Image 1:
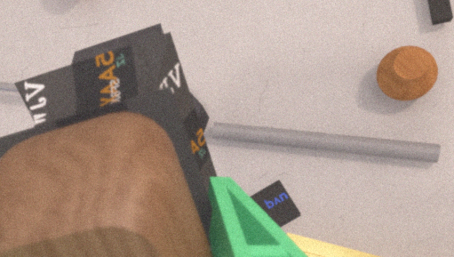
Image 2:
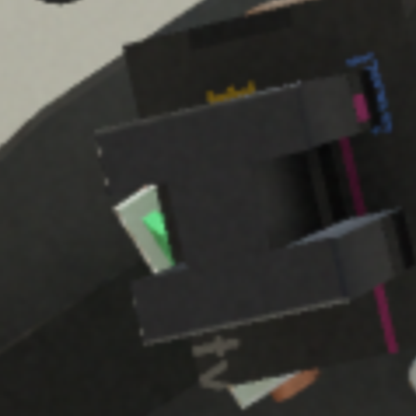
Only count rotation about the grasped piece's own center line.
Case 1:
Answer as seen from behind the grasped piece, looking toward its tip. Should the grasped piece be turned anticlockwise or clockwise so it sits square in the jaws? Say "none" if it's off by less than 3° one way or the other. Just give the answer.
Clockwise

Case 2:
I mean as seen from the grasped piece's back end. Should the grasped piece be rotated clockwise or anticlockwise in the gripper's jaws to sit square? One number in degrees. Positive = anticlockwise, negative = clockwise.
-20.3
